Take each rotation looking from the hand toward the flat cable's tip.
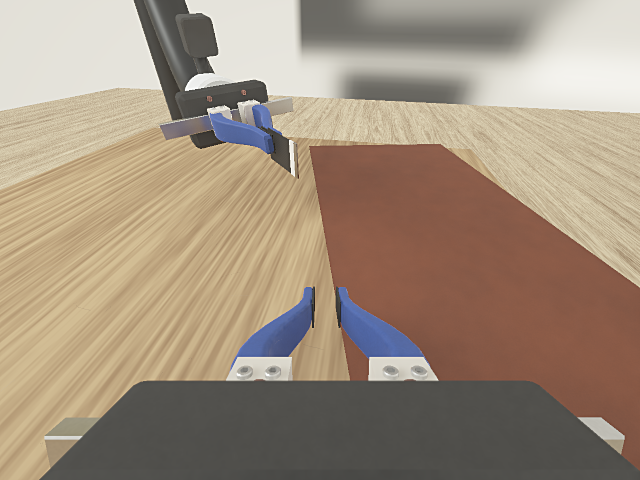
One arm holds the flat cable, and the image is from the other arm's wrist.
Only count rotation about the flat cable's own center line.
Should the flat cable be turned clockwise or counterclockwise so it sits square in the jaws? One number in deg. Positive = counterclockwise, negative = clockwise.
-5

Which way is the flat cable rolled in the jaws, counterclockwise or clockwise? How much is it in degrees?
5 degrees counterclockwise
